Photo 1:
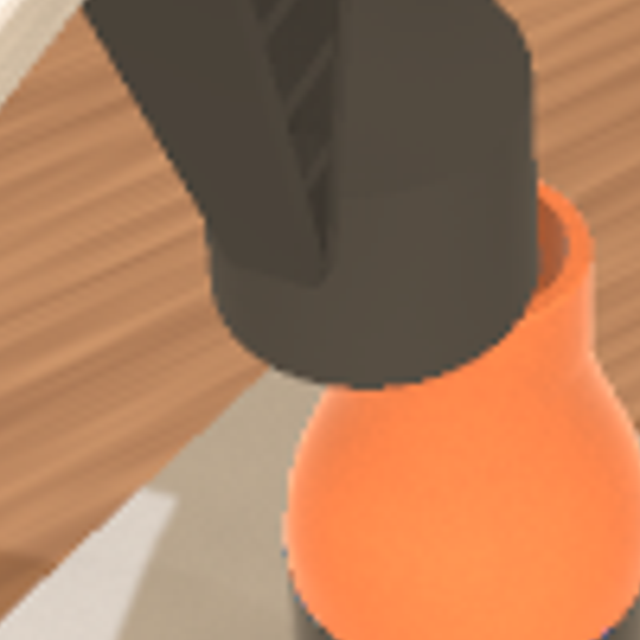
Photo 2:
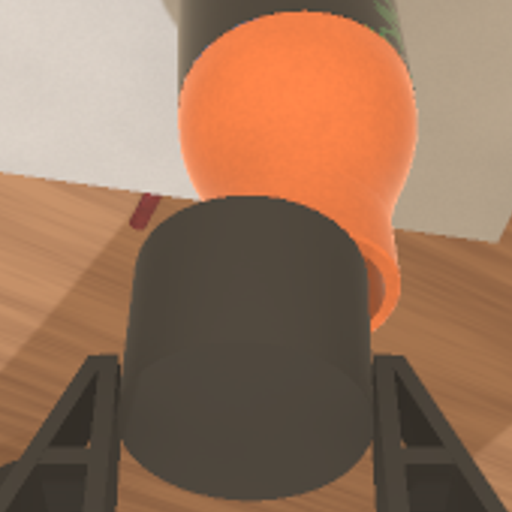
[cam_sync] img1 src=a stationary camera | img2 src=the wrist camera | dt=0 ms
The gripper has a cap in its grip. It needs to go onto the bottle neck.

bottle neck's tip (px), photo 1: [464, 245]
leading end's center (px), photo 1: [375, 269]
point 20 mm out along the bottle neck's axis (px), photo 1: [461, 52]
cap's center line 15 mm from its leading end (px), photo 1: [365, 131]
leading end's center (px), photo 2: [250, 281]
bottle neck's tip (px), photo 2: [312, 295]
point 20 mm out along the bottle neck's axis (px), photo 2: [325, 431]
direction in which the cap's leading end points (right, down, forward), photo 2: [0.03, -0.76, 0.64]
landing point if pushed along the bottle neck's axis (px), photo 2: [250, 268]
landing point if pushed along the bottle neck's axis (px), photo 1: [376, 287]

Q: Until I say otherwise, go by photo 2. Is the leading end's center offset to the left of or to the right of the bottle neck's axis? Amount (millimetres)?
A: 7 mm left

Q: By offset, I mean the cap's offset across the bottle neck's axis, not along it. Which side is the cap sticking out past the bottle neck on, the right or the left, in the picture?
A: left

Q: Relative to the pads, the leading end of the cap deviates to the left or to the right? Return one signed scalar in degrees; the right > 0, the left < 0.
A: 1.8

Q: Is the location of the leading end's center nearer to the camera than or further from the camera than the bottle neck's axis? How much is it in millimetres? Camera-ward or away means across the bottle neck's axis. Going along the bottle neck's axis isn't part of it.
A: 5 mm nearer

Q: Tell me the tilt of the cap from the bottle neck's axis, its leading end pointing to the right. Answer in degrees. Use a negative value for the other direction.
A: 3.6

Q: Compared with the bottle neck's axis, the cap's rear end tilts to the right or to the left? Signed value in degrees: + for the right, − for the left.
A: -3.6
